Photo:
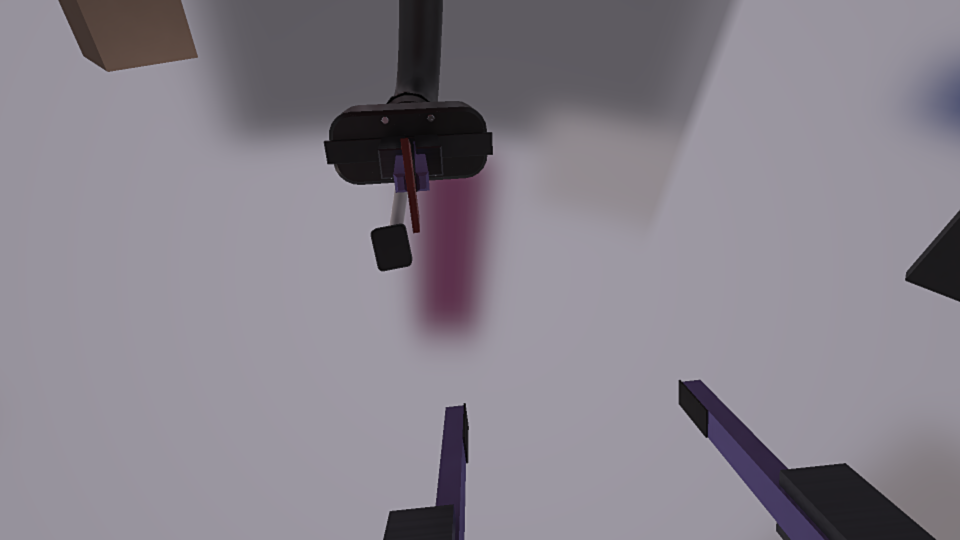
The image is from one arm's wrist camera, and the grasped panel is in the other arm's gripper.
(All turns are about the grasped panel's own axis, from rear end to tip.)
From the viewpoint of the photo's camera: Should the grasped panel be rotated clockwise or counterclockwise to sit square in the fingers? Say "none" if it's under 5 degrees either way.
none

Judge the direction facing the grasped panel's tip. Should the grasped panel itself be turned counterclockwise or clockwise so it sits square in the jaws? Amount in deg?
2 degrees clockwise
